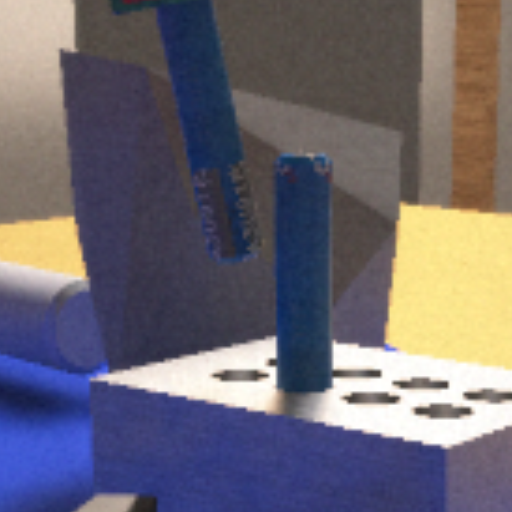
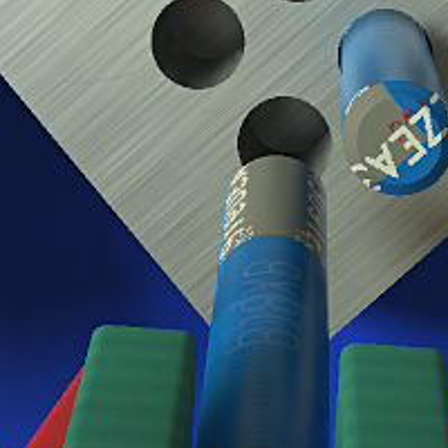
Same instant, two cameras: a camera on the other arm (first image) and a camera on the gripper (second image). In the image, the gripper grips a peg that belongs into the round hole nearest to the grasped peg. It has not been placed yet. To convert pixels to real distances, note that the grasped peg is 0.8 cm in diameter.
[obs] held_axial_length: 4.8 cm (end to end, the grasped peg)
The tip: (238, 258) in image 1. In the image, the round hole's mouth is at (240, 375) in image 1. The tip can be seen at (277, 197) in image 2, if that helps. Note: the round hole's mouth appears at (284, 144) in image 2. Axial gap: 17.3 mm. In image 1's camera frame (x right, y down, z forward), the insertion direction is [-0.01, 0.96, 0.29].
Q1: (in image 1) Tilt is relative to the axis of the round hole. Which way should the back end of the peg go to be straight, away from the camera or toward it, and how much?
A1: Away from the camera, 2 degrees.

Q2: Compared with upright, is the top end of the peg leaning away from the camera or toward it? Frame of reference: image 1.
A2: toward

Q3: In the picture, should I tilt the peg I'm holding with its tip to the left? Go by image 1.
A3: Yes

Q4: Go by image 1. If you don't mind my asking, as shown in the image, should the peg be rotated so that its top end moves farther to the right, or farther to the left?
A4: Its top end should move 11° farther to the right.

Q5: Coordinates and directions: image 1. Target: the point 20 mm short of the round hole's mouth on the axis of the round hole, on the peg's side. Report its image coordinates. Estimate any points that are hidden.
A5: (238, 240)

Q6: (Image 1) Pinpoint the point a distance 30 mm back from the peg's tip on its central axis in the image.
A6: (192, 48)

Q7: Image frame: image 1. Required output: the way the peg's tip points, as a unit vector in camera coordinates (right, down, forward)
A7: [0.18, 0.92, 0.34]

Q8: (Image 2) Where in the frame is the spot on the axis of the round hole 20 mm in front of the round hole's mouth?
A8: (276, 204)

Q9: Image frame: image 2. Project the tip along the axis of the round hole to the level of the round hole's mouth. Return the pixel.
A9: (284, 146)

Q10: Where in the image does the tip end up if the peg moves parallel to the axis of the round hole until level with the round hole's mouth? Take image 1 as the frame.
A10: (239, 375)

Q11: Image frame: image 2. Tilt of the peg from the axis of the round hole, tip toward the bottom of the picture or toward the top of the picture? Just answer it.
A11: up

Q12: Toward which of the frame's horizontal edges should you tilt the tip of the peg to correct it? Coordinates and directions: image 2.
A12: Toward the bottom edge
